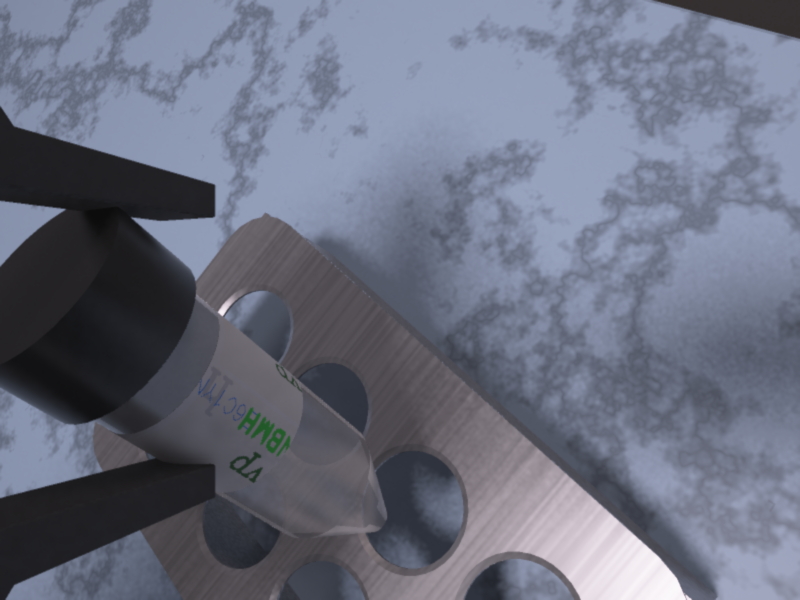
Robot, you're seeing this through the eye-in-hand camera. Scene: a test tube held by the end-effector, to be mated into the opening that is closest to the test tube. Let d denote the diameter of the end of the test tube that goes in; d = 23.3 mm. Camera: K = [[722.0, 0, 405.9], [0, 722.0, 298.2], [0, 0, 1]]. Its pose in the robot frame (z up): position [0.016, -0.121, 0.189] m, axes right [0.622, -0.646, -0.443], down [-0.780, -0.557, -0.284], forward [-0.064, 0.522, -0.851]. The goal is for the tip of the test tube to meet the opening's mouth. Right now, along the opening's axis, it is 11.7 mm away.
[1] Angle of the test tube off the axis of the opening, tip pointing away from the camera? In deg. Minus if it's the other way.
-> -6
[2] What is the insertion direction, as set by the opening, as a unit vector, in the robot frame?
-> [0.00, 0.00, -1.00]
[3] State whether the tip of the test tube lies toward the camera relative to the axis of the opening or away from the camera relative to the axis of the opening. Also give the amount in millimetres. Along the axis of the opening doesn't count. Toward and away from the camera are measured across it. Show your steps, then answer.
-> Tip at [375, 518], opening at [409, 508]
Gap along the axis ≈ 11.7 mm
Pushed straight in, it lands at [400, 519]
Its miss has a component of 8.2 px away from the camera
Scale that way ≈ 4.0 px/mm
Offset = 8.2 / 4.0 = 2.0 mm
=> 2.0 mm away
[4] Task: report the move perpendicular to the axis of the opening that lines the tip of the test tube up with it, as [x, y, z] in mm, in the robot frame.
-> [3.3, 0.1, 0.0]
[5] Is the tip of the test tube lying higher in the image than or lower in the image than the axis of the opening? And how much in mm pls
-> 2.6 mm lower
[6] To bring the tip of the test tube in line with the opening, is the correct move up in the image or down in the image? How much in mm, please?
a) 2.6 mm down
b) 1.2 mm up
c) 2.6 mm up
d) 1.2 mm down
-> c
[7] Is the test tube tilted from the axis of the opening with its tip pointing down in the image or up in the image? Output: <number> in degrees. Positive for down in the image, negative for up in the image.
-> 19
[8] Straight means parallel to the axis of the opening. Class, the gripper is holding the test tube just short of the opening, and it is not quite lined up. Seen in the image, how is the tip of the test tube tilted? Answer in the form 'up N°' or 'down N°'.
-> down 19°
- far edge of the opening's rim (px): [359, 505]
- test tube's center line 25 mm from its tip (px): [305, 469]
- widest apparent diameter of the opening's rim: 118 px
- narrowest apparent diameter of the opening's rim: 102 px
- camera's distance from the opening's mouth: 16.8 cm
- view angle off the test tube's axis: 39°
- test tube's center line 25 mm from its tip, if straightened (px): [308, 514]
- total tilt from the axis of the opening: 20°
